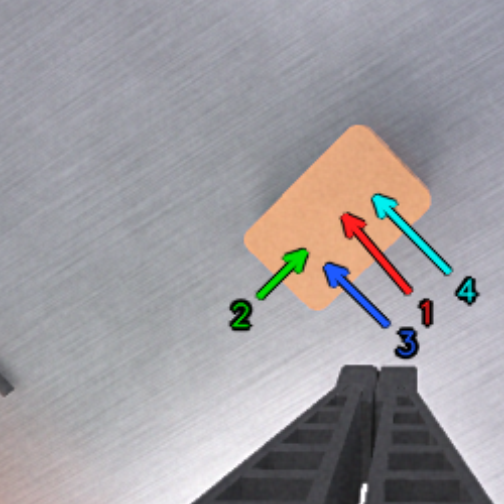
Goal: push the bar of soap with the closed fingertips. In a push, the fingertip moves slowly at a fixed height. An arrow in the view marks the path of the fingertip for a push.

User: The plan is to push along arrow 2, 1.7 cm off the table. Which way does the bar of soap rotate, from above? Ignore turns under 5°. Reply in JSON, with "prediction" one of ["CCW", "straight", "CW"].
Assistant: {"prediction": "straight"}
